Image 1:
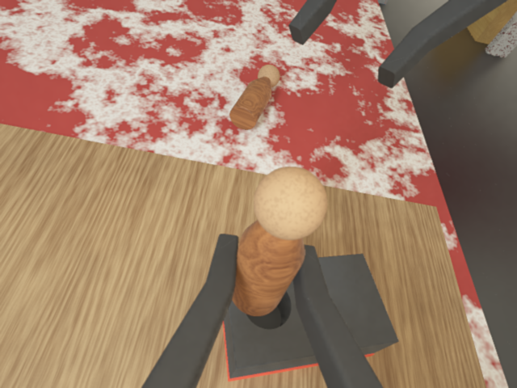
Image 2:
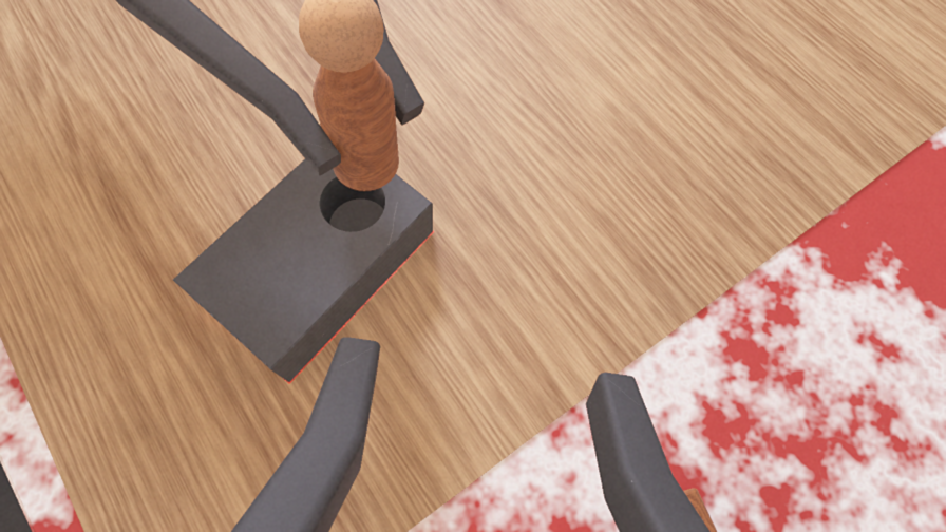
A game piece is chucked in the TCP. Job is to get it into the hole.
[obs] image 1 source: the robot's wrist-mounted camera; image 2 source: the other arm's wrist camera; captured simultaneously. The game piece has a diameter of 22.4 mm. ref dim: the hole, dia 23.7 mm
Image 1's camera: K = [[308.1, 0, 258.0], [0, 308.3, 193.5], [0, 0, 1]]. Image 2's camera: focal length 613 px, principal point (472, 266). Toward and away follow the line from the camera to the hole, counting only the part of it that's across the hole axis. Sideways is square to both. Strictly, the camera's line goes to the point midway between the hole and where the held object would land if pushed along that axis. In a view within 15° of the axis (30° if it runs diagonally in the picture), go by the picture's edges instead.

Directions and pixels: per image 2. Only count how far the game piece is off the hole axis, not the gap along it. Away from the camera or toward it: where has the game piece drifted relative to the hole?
Away from it
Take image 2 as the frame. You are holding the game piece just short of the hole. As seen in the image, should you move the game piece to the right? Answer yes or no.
No
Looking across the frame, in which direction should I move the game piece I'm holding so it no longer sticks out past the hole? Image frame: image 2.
To the left.
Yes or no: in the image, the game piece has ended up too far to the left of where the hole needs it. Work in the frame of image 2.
No
